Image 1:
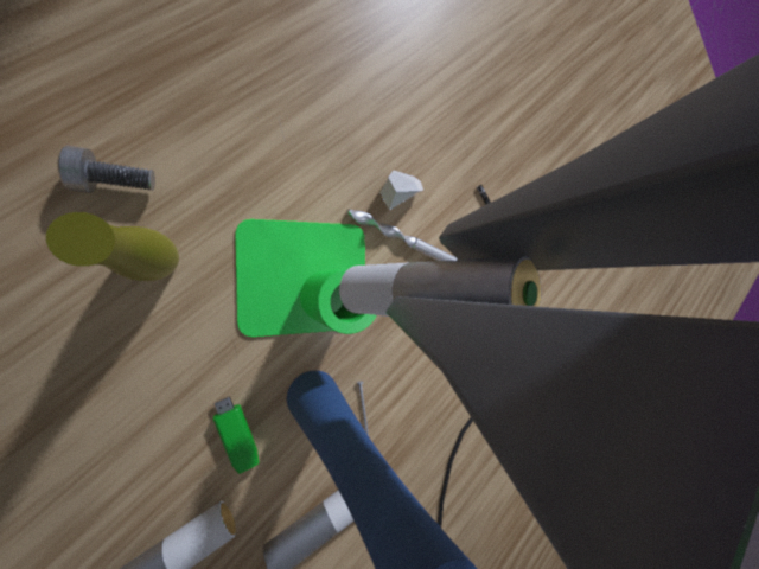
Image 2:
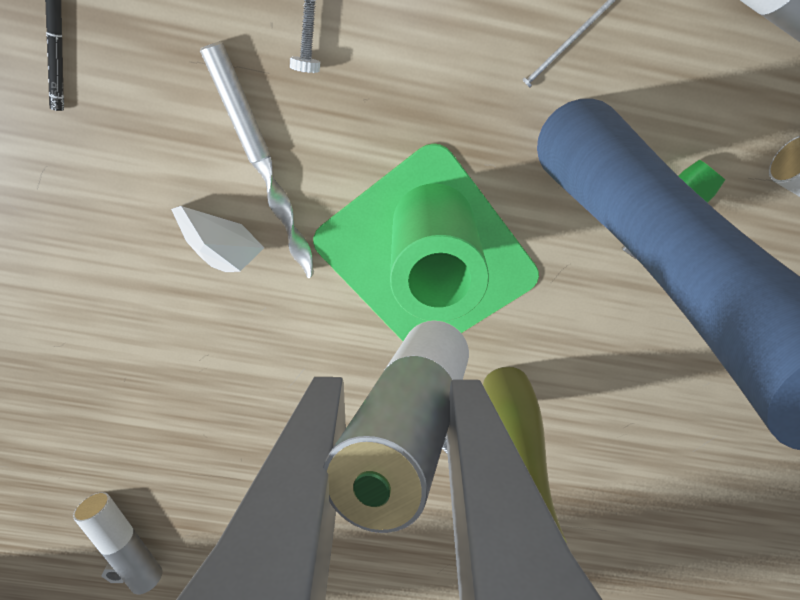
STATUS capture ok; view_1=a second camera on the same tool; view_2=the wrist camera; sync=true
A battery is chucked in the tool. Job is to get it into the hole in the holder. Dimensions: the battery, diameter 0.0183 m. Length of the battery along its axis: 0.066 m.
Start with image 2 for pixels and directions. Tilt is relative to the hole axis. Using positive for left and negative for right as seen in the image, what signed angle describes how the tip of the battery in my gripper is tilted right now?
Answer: -11°

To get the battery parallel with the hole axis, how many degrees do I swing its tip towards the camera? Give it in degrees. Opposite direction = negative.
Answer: 17

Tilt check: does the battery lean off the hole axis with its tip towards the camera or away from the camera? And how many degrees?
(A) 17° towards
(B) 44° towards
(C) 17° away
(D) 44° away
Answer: C

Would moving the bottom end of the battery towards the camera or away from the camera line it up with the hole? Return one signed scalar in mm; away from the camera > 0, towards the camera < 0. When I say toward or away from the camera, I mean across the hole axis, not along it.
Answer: -8

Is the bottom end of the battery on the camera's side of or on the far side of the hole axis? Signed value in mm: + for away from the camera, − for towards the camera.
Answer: 8
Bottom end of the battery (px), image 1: [358, 289]
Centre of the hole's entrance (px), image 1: [350, 301]
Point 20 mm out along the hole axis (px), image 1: [365, 304]
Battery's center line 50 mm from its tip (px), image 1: [472, 292]
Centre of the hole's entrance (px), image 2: [439, 280]
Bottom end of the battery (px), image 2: [436, 351]
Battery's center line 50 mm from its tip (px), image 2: [394, 441]
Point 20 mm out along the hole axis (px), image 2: [443, 315]
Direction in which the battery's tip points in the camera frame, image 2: [0.22, -0.26, 0.94]
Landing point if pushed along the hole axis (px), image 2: [432, 303]
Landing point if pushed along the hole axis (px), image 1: [339, 287]
